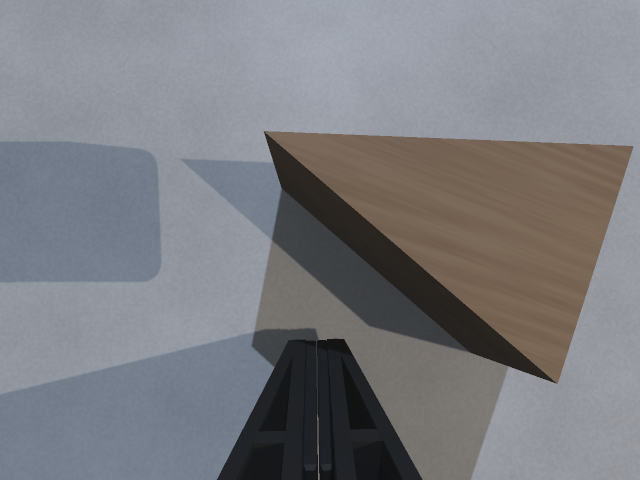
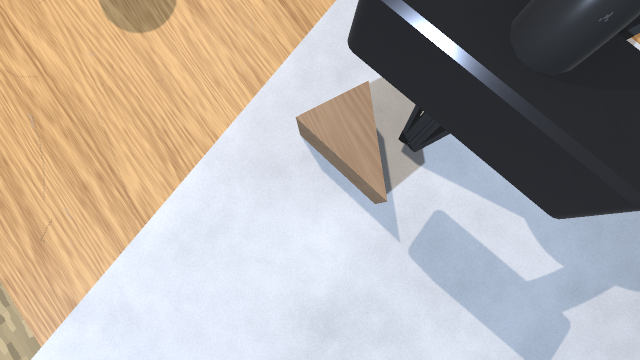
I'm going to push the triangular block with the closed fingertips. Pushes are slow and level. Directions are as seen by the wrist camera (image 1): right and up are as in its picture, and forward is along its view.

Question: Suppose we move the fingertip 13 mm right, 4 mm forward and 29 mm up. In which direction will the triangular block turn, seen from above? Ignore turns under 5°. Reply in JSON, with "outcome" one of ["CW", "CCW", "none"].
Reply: {"outcome": "CW"}

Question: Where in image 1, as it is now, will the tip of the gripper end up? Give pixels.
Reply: [379, 225]

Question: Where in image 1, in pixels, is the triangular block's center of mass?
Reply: [448, 233]

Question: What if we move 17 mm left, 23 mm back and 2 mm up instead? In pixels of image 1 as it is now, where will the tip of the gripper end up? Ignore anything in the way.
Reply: [196, 401]
